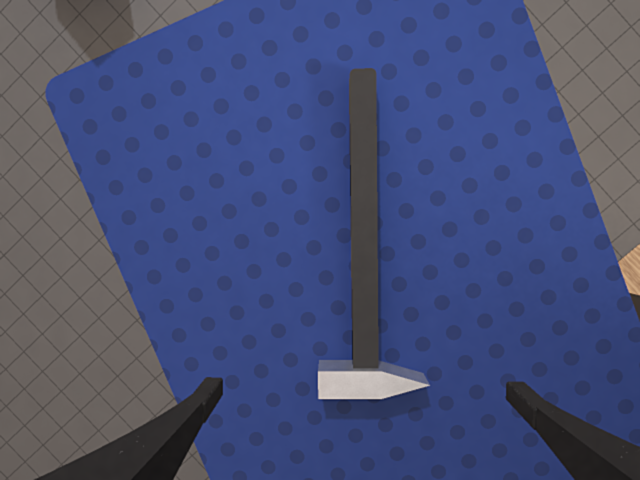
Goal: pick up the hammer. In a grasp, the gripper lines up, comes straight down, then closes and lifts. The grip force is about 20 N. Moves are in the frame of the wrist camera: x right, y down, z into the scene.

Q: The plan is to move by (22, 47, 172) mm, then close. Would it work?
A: Yes

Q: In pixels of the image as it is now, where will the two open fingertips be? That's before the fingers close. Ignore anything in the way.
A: (302, 360) and (429, 362)
